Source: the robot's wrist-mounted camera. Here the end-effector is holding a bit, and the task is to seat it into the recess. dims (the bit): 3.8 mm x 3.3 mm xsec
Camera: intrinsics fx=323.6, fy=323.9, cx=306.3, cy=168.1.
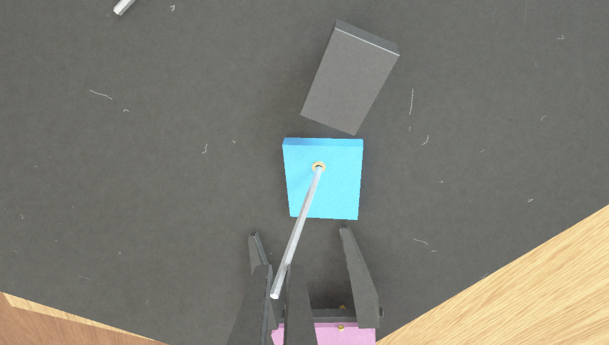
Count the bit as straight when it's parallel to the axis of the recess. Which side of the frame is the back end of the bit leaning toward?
Left

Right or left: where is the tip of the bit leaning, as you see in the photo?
right

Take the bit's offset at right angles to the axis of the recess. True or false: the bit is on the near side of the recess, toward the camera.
True

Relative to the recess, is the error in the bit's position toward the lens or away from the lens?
Toward the lens

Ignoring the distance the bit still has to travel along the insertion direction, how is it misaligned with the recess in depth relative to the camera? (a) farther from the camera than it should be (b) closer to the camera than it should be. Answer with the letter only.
b
